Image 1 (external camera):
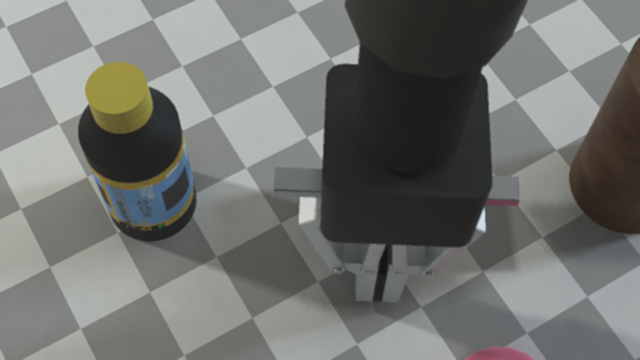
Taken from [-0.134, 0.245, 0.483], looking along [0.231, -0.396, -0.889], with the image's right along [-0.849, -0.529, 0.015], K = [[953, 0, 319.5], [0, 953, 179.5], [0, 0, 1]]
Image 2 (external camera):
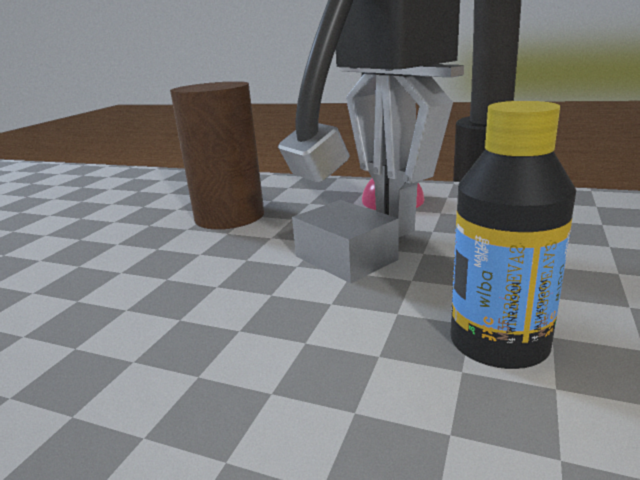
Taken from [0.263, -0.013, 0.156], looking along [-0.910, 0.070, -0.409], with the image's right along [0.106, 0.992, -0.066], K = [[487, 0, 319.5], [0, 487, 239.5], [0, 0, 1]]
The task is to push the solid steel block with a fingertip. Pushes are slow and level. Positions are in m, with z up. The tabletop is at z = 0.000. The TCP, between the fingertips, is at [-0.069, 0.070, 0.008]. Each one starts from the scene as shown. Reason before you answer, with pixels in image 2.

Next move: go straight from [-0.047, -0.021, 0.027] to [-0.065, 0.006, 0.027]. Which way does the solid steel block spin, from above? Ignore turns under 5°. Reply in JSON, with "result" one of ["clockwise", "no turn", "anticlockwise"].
Center of mass: [345, 238]
Path: [273, 230] to [309, 216]
Looking along the push, its line passes 0.028 m left of the center of mass.
Pushing on the left turns it clockwise.
Answer: {"result": "clockwise"}

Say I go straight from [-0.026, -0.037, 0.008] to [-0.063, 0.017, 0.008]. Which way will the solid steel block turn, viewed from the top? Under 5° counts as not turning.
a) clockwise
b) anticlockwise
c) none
Center of mass: [345, 238]
Path: [252, 271] to [327, 240]
Looking along the push, its line passes 0.020 m left of the center of mass.
Pushing on the left turns it clockwise.
Answer: a

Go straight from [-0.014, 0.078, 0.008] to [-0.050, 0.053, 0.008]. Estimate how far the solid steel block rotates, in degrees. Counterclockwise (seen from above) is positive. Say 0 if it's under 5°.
Center of mass: [345, 238]
Path: [427, 261] to [378, 242]
Looking along the push, its line passes 0.022 m right of the center of mass.
Pushing on the right turns it counterclockwise.
Answer: 28
